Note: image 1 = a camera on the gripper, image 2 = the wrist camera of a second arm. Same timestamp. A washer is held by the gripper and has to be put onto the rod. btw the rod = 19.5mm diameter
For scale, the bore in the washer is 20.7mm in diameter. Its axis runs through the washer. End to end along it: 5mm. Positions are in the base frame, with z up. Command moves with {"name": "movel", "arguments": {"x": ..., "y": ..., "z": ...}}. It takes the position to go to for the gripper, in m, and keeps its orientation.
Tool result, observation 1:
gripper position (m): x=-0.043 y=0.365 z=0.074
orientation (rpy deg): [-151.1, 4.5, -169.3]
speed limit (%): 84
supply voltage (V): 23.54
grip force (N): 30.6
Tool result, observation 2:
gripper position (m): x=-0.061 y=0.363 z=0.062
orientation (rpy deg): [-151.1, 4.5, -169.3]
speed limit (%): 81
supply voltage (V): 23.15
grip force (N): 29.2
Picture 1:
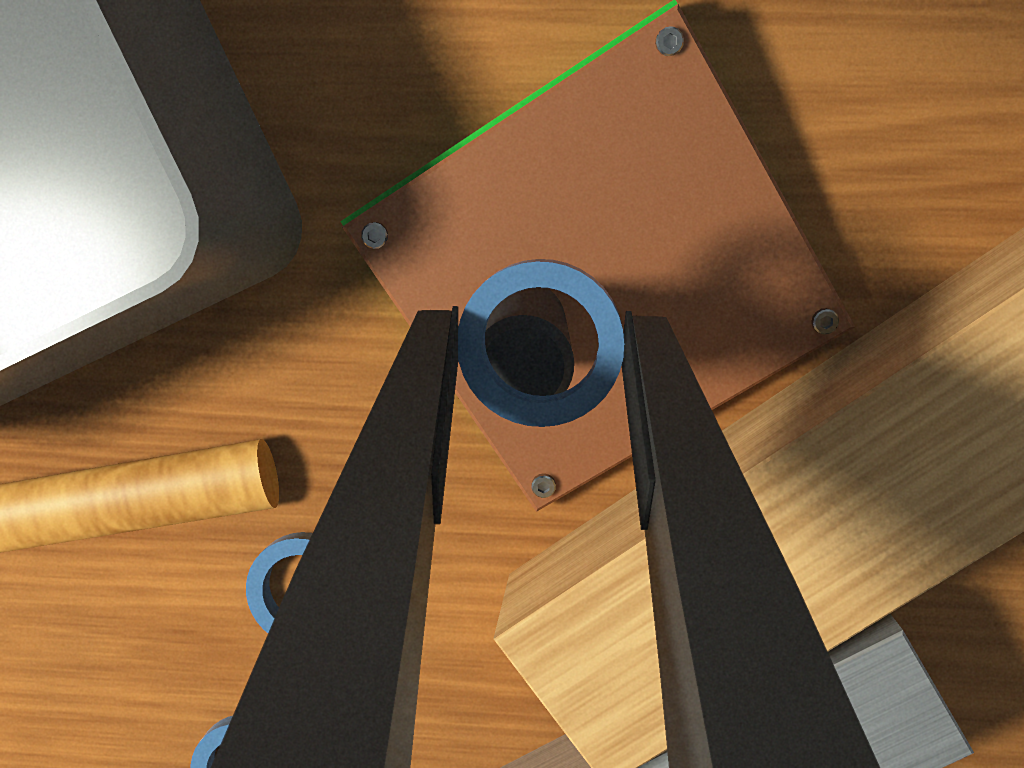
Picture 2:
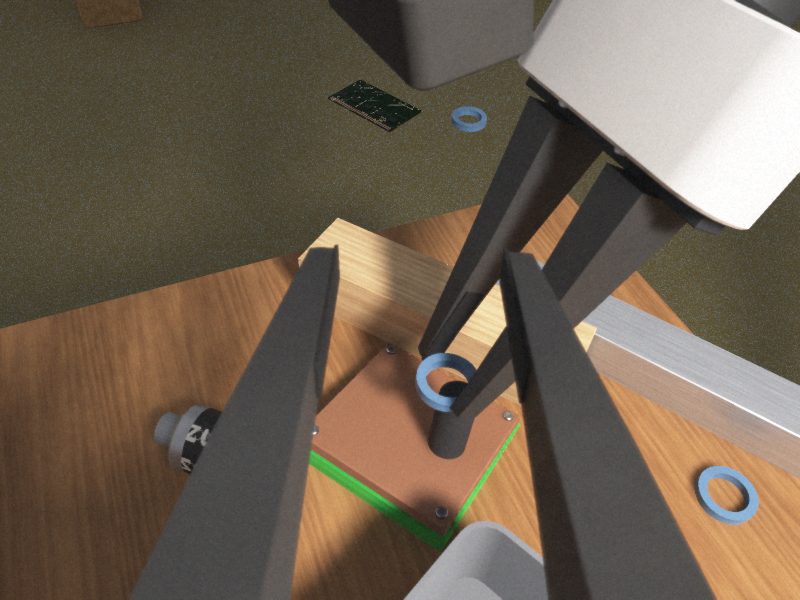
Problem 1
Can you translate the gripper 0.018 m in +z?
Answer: {"name": "movel", "arguments": {"x": -0.061, "y": 0.363, "z": 0.080}}
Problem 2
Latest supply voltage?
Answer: 23.15 V
